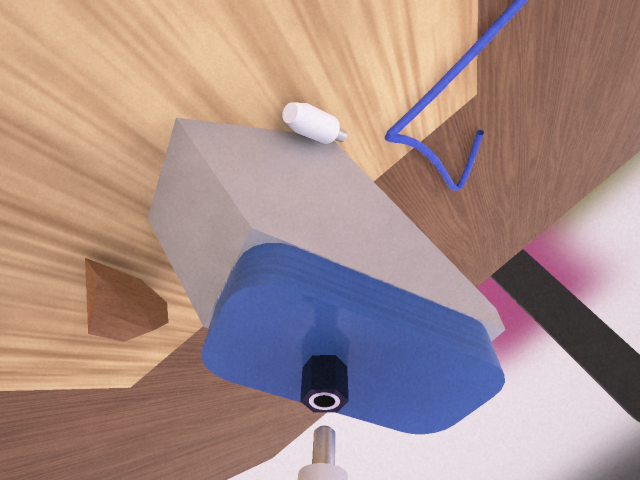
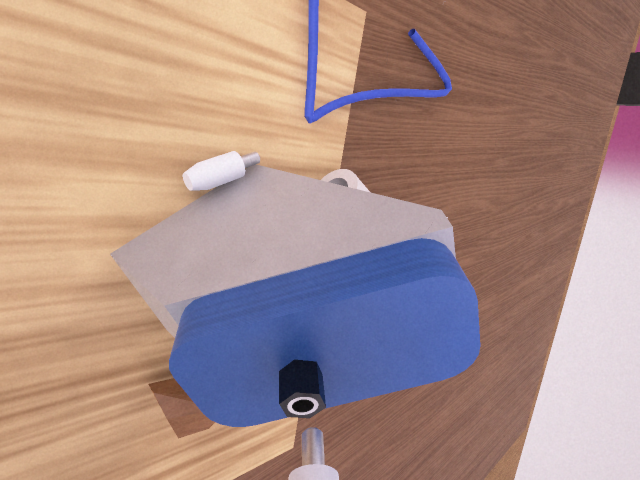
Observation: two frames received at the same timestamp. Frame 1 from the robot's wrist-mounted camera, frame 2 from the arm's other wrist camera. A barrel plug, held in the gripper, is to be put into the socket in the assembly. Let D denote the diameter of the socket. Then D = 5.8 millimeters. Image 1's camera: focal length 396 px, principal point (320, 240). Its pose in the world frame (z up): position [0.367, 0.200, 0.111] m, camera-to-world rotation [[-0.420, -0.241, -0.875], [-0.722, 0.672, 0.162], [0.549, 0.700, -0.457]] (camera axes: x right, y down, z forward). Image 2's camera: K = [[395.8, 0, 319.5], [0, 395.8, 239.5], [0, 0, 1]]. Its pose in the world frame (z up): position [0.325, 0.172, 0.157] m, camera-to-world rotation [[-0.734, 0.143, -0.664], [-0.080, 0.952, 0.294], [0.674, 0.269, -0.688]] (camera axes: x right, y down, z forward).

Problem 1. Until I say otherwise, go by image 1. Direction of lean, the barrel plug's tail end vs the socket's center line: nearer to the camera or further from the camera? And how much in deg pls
2° nearer
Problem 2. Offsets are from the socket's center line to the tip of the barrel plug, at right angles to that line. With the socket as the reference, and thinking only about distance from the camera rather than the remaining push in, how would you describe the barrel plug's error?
Further from the camera than the target
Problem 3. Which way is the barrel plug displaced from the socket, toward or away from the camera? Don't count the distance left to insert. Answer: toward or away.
away
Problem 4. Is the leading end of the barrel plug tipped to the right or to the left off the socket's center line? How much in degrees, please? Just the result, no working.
1° right
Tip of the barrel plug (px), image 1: (324, 429)
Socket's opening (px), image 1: (324, 401)
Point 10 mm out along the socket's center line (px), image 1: (323, 439)
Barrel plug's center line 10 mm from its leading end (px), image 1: (323, 471)
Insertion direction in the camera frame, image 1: [0.02, -0.60, 0.80]
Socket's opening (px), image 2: (302, 405)
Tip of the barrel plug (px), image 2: (312, 431)
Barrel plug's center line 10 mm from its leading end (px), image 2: (313, 472)
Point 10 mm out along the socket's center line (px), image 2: (305, 443)
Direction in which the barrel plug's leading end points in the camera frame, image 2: [-0.05, -0.56, 0.83]
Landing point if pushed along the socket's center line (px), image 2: (310, 409)
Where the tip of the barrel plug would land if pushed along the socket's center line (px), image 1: (325, 407)
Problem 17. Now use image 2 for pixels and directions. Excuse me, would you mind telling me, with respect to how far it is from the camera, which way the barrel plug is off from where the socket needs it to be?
Too far from the camera
